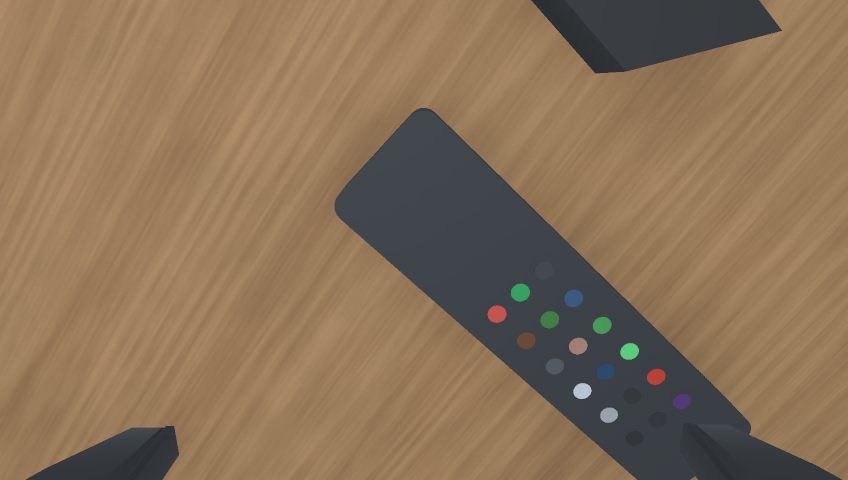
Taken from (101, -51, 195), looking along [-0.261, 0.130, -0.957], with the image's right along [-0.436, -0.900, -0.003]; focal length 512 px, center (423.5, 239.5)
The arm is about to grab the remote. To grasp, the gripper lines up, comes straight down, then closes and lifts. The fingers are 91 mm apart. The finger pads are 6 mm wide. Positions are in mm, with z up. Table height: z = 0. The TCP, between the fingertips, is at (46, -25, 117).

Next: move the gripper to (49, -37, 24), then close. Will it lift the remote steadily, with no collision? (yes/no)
no

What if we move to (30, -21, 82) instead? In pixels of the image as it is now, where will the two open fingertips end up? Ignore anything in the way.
(261, 402) and (617, 400)

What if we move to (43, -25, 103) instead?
(215, 404) and (652, 402)

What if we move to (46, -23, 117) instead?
(164, 441) and (666, 439)

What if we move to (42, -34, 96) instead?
(263, 375) and (677, 373)
